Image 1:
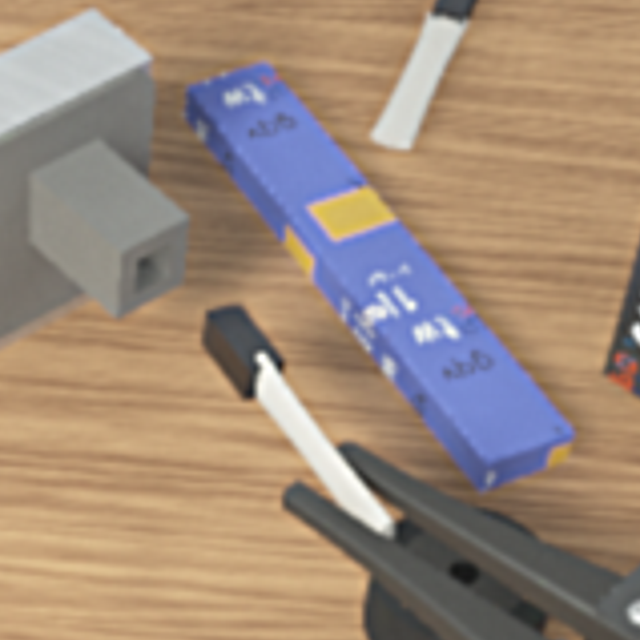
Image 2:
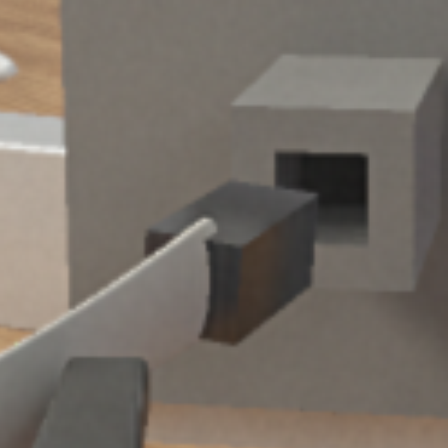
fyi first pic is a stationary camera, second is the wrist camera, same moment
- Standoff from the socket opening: 23 mm
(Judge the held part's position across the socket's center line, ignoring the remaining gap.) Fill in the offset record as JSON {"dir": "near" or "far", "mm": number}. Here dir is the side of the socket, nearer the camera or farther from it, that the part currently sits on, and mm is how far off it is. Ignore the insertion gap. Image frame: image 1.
{"dir": "near", "mm": 3}
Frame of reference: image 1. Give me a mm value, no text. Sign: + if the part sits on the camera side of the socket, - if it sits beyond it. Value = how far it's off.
3
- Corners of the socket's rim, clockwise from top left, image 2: x=275, y=150, x=369, y=154, x=368, y=247, x=275, y=243
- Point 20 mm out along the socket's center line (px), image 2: x=291, y=247
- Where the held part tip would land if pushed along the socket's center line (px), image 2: x=314, y=174
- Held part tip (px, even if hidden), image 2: x=277, y=228
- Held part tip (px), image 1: x=217, y=319
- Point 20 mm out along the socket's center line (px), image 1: x=210, y=318
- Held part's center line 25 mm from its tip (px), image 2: x=171, y=300
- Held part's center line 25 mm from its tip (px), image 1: x=273, y=393
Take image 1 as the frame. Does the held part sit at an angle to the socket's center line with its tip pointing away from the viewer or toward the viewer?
Away
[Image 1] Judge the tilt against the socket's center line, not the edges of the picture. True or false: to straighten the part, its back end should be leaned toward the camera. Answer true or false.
false
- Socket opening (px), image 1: x=153, y=268
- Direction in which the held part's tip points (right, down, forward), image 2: [0.34, -0.24, 0.91]
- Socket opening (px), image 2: x=321, y=199
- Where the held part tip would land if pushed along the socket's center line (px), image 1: x=150, y=261
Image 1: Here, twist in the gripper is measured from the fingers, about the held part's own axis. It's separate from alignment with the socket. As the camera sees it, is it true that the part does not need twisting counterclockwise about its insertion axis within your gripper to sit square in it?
No
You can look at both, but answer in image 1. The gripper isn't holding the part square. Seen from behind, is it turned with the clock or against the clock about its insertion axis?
It's turned with the clock.
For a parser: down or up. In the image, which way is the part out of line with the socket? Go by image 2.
up
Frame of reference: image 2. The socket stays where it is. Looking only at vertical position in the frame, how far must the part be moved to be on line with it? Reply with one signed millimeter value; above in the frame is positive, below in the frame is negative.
-3 mm
